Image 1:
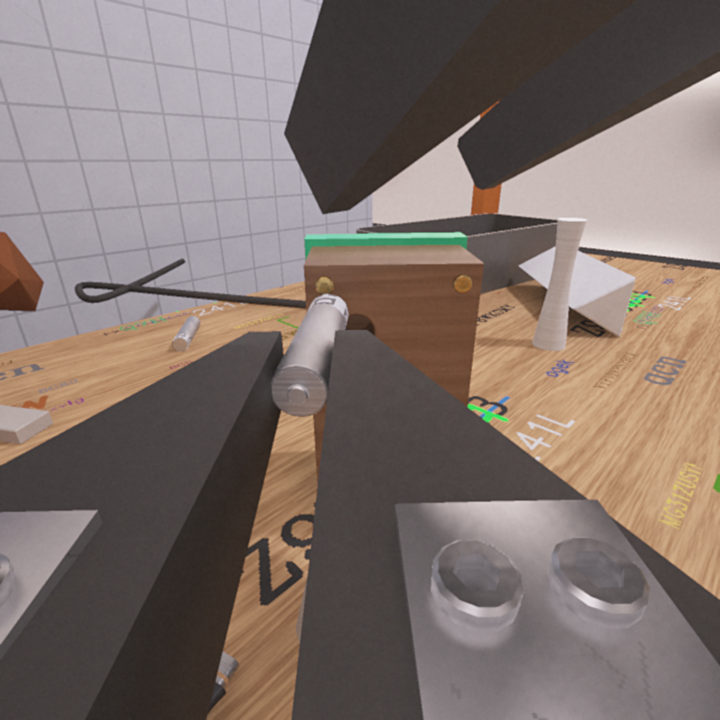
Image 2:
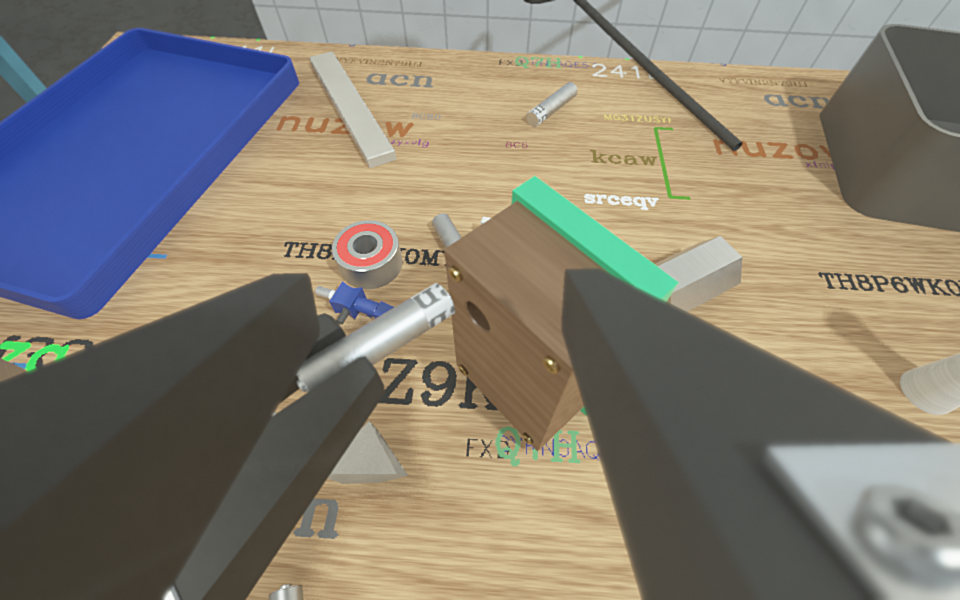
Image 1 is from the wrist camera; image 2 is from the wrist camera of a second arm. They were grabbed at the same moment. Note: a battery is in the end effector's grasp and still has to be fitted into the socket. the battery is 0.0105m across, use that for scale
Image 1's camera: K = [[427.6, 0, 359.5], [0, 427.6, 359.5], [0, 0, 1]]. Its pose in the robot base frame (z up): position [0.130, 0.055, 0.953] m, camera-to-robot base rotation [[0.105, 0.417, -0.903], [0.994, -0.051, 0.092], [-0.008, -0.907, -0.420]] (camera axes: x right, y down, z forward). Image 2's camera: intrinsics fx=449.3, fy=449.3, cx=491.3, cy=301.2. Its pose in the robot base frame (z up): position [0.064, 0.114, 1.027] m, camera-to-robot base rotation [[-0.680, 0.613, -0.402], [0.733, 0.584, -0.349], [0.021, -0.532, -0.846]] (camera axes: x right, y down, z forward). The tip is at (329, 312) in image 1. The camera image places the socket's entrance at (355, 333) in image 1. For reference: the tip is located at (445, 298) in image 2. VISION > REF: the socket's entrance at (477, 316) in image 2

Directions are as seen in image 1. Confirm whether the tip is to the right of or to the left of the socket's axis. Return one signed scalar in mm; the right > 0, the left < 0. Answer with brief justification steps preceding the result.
Tip at (329, 312), socket at (355, 333)
Gap along the axis ≈ 5.9 mm
Pushed straight in, it lands at (330, 306)
Its miss has a component of 27.0 px to the left
Scale that way ≈ 3.51 px/mm
Offset = 27.0 / 3.51 = 7.7 mm
Answer: -7.7
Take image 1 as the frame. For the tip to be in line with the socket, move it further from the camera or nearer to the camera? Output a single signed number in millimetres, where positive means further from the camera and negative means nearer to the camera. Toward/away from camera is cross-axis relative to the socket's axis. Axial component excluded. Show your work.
Image 1: tip at (329, 312), socket at (355, 333)
Image 2: tip at (445, 298), socket at (477, 316)
Let g be the gap along the axis, d the offset away from image 1's camera, and s the offset to the right in image 1
s ≈ -7.7 mm
In image 1 it looks -5.8 mm out along the axis: 0.36 g + 0.93 d + 0.08 s = -5.8
In image 2 it looks 4.0 mm out along the axis: 0.94 g + 0.31 d - 0.11 s = 4.0
Solving: g = 6.0 mm, d = -7.9 mm
Answer: +7.9
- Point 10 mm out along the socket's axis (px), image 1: (356, 347)
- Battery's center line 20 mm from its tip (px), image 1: (318, 340)
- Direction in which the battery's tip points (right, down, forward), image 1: [0.06, -0.42, 0.91]
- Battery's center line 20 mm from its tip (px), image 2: (385, 334)
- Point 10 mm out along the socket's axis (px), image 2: (451, 336)
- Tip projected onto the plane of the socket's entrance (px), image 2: (460, 286)
